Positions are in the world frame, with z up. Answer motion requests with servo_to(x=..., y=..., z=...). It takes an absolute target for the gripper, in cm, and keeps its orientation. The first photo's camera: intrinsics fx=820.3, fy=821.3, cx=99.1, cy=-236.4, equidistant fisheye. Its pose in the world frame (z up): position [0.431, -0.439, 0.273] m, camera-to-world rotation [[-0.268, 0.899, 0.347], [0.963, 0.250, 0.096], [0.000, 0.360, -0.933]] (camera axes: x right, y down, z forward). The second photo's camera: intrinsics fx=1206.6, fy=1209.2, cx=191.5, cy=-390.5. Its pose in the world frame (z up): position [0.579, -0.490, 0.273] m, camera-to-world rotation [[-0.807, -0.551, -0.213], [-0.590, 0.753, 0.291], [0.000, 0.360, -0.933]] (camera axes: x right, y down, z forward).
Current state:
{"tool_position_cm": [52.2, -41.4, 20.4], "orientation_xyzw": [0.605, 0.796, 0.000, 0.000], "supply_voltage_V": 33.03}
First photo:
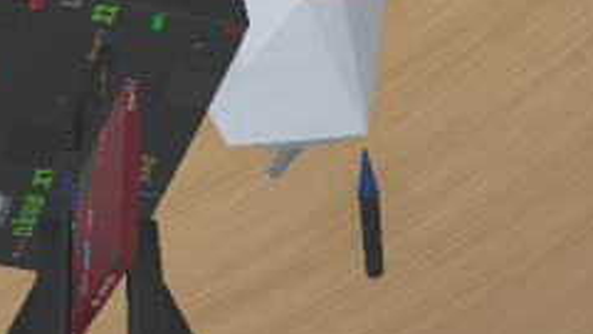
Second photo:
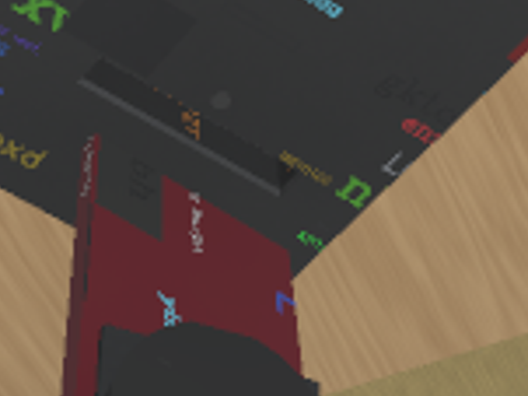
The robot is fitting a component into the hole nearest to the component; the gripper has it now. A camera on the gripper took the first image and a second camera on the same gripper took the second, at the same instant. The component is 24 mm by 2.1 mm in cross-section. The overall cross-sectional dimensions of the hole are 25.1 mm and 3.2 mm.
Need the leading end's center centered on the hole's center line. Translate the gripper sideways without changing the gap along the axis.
servo_to(x=52.3, y=-41.6, z=20.4)

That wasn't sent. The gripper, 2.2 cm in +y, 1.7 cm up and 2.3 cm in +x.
servo_to(x=54.5, y=-39.2, z=22.1)
